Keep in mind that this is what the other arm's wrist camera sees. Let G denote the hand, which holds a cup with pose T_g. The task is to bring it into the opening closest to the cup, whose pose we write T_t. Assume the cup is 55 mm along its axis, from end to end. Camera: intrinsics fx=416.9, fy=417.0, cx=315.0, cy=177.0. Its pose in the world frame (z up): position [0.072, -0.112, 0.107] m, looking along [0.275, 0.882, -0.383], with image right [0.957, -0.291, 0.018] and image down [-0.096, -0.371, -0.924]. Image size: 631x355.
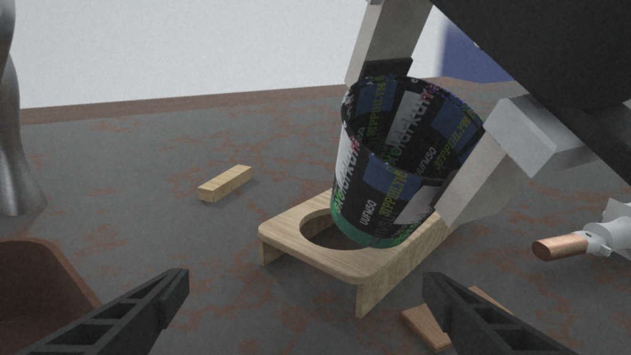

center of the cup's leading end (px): (371, 211)
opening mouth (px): (342, 226)
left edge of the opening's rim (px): (299, 223)
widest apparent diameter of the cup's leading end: 87 px
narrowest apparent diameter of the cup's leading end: 64 px
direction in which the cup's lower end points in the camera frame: [-0.20, 0.65, 0.73]
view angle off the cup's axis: 41.4°
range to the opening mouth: 21.4 cm
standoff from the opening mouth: 16.9 mm
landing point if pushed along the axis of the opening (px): (369, 243)
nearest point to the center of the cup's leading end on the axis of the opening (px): (343, 196)
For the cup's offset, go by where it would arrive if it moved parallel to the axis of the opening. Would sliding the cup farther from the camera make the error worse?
No
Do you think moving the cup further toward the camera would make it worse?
Yes
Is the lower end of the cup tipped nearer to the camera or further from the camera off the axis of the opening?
further
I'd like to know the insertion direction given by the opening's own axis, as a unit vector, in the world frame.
[0.00, 0.00, -1.00]
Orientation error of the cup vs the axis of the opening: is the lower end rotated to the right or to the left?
left
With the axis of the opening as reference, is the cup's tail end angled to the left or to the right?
right
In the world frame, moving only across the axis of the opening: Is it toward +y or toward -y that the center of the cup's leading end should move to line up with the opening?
+y
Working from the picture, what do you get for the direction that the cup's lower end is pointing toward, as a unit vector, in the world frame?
[-0.05, 0.46, -0.88]
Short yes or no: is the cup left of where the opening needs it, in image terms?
No
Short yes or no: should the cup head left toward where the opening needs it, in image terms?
Yes
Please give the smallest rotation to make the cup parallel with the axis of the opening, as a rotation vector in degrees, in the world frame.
[-28, -3, 0]
